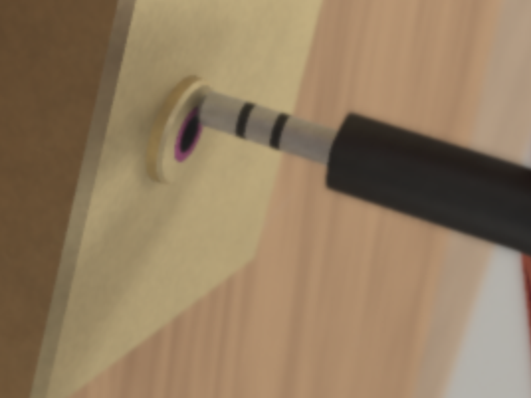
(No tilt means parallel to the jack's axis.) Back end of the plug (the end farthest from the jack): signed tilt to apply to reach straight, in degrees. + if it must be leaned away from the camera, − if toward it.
-3°
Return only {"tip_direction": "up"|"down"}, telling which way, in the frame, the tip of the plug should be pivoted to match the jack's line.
{"tip_direction": "up"}
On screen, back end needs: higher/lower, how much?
Lower, 4°
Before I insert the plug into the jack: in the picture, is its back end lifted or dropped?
Lifted
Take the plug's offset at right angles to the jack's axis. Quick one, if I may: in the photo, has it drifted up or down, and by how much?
Up, 2.9 mm
